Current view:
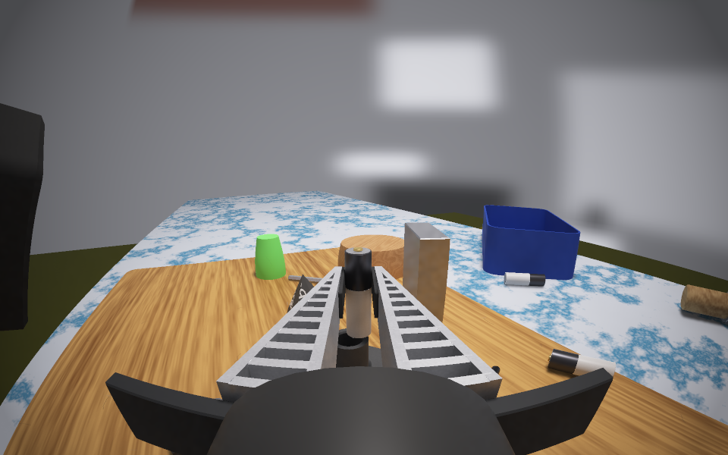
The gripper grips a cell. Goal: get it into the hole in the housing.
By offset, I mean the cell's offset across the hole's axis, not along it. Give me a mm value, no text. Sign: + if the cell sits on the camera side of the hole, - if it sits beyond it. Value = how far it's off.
-3.1

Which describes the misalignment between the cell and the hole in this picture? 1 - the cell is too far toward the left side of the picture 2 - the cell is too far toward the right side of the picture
2

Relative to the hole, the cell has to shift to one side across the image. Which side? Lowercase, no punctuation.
left
